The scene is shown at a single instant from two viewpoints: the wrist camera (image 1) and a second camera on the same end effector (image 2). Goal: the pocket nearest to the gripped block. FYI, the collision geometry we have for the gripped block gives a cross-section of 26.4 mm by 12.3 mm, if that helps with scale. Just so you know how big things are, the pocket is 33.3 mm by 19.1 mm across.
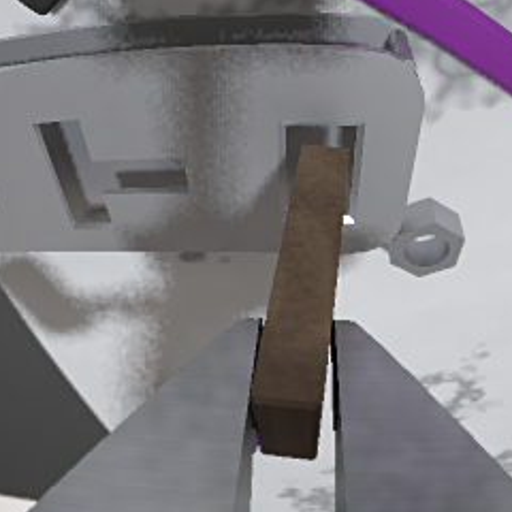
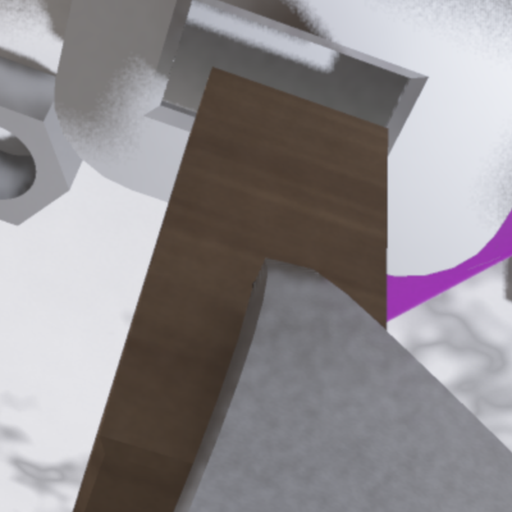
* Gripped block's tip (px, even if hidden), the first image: [324, 182]
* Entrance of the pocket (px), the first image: [319, 175]
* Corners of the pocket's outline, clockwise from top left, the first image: [285, 127], [357, 128], [349, 218], [286, 217]
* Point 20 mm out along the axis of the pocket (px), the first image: [320, 224]
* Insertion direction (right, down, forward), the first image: [0.02, -0.79, 0.61]
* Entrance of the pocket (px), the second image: [280, 97]
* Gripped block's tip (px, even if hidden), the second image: [287, 130]
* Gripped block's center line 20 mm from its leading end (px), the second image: [275, 204]
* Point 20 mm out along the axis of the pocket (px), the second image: [262, 178]
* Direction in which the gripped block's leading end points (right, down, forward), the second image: [0.10, -0.60, 0.79]
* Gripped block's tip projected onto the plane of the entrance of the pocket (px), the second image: [291, 108]
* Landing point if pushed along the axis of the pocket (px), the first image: [324, 170]
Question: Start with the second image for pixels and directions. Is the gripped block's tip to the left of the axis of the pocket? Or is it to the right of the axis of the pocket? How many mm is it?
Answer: 2.0 mm right
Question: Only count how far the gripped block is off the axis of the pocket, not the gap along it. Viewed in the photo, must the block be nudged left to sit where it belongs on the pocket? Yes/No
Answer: Yes
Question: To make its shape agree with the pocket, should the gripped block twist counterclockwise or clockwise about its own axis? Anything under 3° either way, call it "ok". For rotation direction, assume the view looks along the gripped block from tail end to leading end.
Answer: ok
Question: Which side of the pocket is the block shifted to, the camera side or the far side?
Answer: The far side, 1.5 mm.
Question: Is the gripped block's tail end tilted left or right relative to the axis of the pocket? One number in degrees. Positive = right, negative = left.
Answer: 1
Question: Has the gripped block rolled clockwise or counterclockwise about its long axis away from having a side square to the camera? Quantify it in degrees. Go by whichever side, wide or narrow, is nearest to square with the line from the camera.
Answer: 11° clockwise
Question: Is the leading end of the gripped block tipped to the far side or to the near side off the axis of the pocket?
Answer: Far side
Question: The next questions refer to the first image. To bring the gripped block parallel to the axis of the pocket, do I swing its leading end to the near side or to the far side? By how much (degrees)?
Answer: 1° to the near side
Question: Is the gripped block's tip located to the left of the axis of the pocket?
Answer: No
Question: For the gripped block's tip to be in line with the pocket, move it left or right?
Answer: Left
